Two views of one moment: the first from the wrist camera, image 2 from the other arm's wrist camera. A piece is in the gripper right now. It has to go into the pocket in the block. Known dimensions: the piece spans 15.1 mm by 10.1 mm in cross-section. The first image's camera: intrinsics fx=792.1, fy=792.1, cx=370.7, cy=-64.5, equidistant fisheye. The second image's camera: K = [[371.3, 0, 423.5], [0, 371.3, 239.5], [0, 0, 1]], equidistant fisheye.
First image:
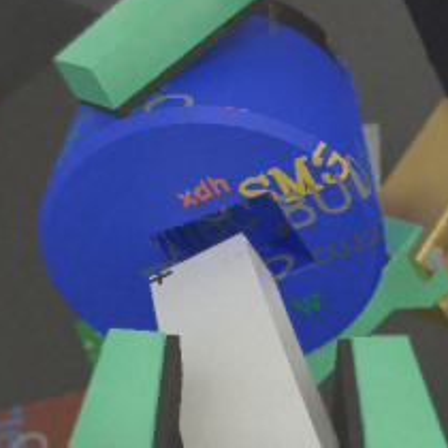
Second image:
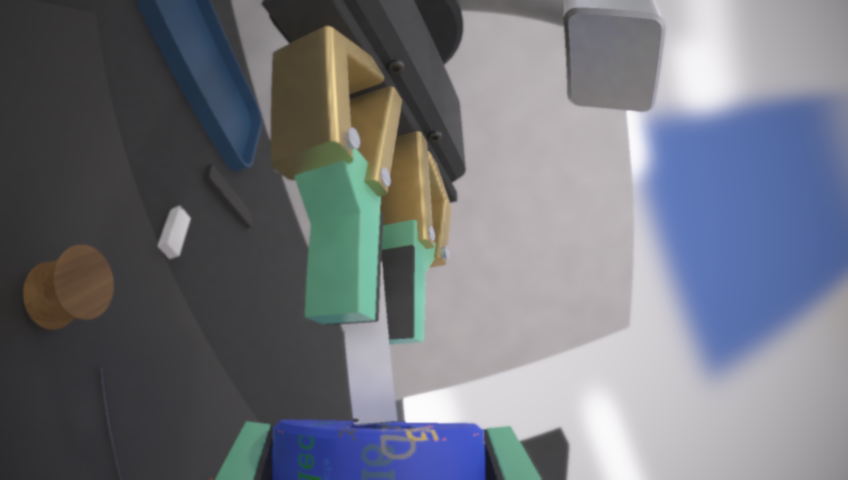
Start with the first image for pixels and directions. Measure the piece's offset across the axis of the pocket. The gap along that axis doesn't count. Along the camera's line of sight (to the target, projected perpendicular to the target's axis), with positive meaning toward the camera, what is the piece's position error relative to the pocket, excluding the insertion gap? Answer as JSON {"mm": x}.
{"mm": -2.9}
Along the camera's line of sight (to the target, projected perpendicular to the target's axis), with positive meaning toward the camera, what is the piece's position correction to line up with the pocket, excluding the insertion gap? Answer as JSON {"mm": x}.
{"mm": 2.9}
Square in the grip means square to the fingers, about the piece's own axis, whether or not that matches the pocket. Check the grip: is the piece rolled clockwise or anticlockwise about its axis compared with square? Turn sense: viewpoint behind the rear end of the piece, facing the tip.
anticlockwise
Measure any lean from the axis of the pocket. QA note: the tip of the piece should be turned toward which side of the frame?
Right
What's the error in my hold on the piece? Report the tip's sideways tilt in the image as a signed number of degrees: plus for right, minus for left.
-13°
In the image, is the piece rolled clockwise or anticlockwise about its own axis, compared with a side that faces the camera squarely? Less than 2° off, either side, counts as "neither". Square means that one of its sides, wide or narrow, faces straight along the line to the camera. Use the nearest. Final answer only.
anticlockwise
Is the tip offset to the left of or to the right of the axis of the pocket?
left
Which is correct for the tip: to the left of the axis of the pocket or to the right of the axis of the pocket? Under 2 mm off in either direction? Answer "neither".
left
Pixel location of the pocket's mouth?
x=232, y=252
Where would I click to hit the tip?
x=211, y=274
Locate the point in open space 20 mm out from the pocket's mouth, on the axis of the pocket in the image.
x=228, y=352
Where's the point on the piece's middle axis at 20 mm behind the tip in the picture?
x=240, y=375
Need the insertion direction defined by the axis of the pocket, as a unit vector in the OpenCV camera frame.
[-0.12, -0.29, 0.95]
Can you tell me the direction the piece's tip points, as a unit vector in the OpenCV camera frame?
[-0.34, -0.30, 0.89]
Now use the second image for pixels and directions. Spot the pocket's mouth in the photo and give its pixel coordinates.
x=380, y=426
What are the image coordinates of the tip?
x=376, y=417
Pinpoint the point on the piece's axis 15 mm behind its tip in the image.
x=370, y=360
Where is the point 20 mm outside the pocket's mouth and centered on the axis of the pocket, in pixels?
x=380, y=346
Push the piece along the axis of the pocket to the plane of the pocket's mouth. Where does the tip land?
x=376, y=425
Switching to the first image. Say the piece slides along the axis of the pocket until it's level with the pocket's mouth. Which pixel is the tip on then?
x=211, y=266
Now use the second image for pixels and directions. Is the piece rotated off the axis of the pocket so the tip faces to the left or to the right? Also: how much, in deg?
6° right
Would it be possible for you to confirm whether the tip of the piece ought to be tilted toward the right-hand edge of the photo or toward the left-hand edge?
It ought to be tilted toward the left-hand edge.
